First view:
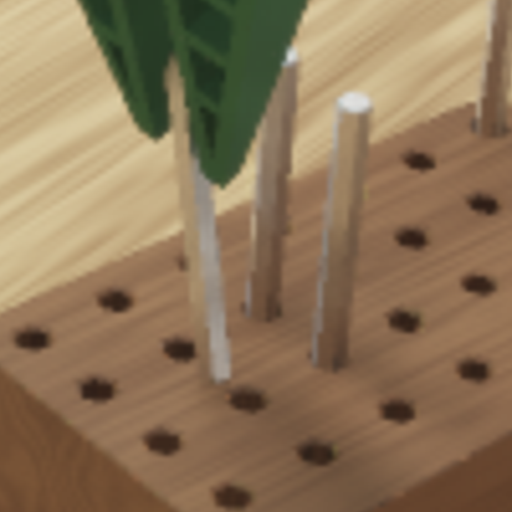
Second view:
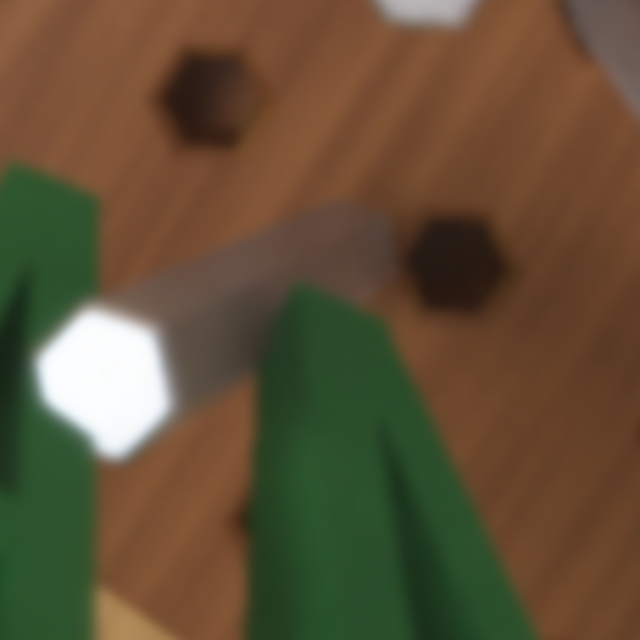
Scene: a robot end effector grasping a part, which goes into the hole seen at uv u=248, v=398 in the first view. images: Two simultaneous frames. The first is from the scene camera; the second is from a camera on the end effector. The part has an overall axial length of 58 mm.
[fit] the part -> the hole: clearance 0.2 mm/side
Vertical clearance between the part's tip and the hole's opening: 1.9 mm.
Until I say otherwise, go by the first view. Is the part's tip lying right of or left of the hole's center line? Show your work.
Tip at (215, 376), hole at (248, 398)
Gap along the axis ≈ 1.9 mm
Pushed straight in, it lands at (214, 385)
Its miss has a component of 34.5 px left
Scale that way ≈ 6.07 px/mm
Offset = 34.5 / 6.07 = 5.7 mm
So: Left
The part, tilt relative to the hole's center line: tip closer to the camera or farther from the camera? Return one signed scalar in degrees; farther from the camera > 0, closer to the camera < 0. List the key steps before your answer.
If it were straight, the part would be seen about 52° from end-on
It's seen about 63° from end-on
Its tail end leans 63 - 52 = 11° farther from the camera, so its tip points closer to the camera
So: -11
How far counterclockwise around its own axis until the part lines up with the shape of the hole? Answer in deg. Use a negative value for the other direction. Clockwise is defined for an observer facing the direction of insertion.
12
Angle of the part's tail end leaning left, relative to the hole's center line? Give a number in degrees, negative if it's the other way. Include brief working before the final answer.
Tip at (215, 376)
30 mm back along its center line: (197, 210)
If it were straight, that would be at (225, 227)
The difference has a component of 29.4 px left
At about 6.29 px/mm, that's 29.4 / 6.29 = 4.7 mm
Its tail end leans asin(4.7 / 30) = 9° that way, so its tip points right
So: 9
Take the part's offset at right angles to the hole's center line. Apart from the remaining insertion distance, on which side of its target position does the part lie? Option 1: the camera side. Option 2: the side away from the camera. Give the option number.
2
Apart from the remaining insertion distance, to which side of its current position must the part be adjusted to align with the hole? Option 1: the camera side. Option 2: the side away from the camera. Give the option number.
1
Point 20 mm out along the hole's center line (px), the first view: (256, 301)
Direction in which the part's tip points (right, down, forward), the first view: [0.07, 0.86, 0.50]
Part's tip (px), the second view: (351, 249)
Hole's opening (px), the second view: (455, 268)
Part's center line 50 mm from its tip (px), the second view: (152, 357)
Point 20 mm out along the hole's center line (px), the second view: (482, 363)
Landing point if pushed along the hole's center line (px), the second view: (350, 241)
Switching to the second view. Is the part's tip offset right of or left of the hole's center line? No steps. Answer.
Left
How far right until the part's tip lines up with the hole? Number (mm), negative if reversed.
6.2
